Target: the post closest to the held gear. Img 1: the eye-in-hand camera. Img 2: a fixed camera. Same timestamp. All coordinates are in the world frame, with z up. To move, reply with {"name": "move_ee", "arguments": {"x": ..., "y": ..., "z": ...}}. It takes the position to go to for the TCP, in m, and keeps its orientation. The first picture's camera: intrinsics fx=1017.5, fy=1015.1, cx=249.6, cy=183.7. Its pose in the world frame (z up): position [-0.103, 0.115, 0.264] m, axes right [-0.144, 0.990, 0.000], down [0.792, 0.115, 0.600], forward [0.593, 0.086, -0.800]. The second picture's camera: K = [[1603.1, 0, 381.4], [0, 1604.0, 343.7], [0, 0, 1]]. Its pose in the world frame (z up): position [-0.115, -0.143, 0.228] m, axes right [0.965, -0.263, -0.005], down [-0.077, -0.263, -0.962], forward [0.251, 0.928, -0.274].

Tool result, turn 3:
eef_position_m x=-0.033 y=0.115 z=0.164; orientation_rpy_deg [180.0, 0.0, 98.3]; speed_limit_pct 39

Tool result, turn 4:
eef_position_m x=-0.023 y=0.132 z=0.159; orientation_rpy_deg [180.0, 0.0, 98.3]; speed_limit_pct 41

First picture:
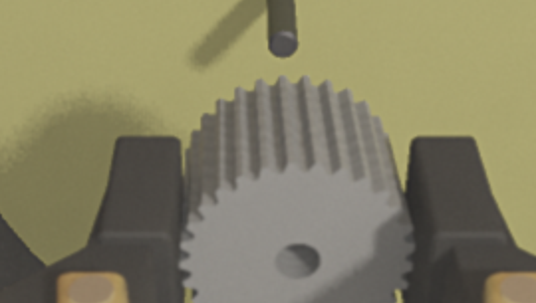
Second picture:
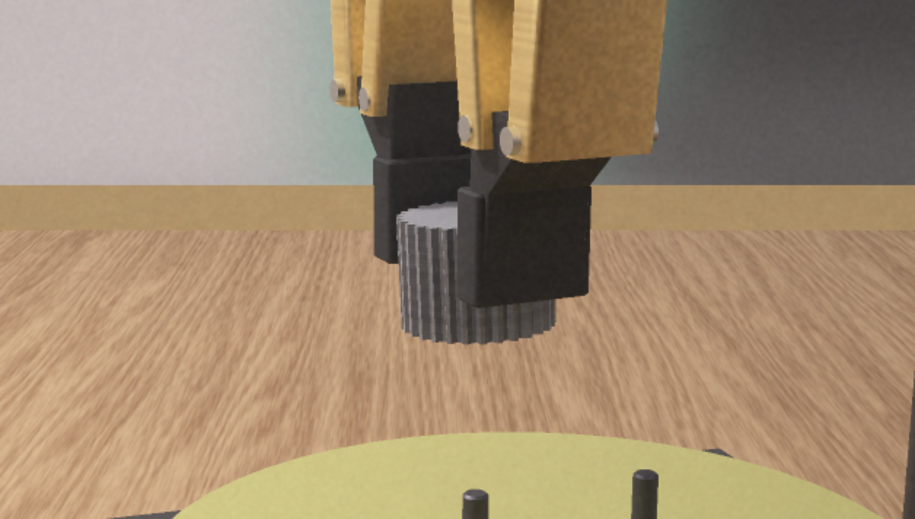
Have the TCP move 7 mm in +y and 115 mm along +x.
{"name": "move_ee", "arguments": {"x": 0.092, "y": 0.139, "z": 0.159}}
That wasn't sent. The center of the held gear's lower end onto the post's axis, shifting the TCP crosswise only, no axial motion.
{"name": "move_ee", "arguments": {"x": -0.023, "y": 0.132, "z": 0.159}}
